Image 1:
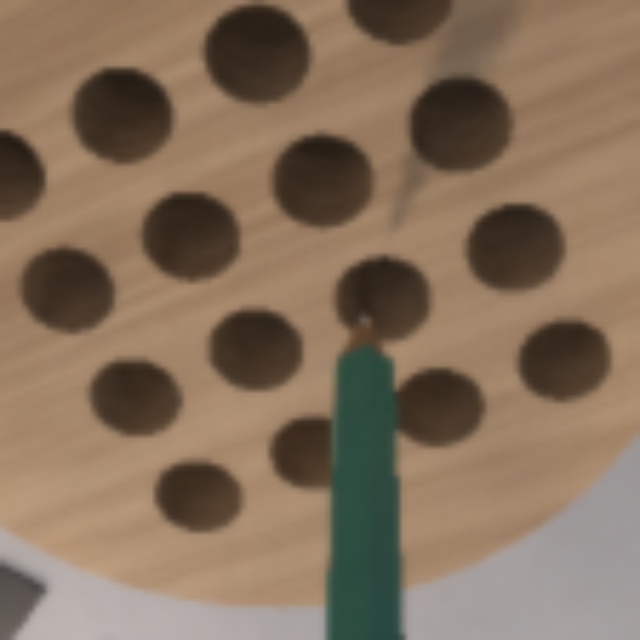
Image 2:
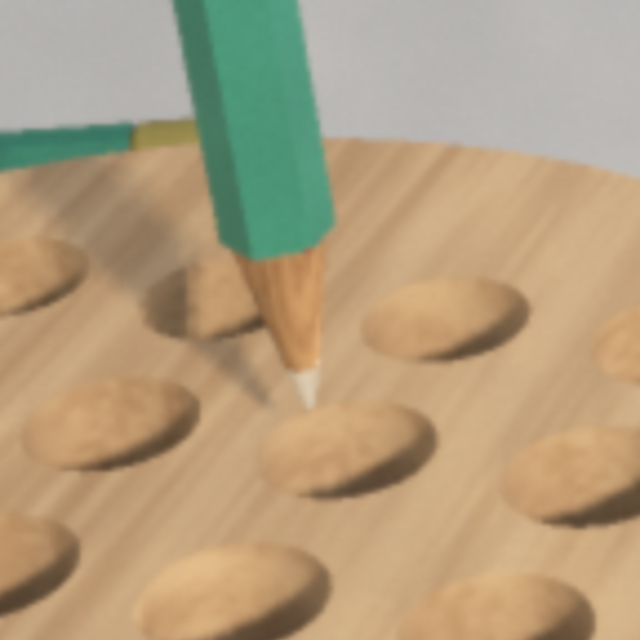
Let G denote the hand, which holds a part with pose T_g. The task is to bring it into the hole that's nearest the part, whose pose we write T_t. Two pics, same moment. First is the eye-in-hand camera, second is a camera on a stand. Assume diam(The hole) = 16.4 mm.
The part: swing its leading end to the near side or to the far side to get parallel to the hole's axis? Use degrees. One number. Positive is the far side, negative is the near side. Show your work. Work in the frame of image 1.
Leading end at [363, 318]
50 mm back along its center line: [363, 500]
If it were straight, that would be at [364, 503]
The difference has a component of 2.9 px to the near side
At about 6.1 px/mm, that's 2.9 / 6.1 = 0.5 mm
Its back end leans asin(0.5 / 50) = 1° that way, so its leading end points to the far side
=> -1
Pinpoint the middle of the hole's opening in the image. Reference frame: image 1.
[383, 300]
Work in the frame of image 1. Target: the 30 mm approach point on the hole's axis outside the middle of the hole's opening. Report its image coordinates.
[385, 397]
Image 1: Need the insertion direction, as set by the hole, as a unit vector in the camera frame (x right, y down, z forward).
[0.00, -0.54, 0.84]
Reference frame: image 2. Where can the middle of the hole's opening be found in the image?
[346, 449]
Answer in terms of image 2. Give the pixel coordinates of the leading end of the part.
[309, 405]
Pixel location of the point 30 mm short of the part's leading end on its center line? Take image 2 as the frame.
[253, 96]
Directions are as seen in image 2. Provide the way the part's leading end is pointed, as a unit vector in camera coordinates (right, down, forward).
[0.07, 0.85, 0.52]
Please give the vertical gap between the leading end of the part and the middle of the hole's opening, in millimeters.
6.2 mm
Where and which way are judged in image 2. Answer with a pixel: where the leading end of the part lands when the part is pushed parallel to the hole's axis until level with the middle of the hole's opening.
[319, 464]
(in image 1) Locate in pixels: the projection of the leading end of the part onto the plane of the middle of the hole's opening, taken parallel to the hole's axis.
[363, 300]
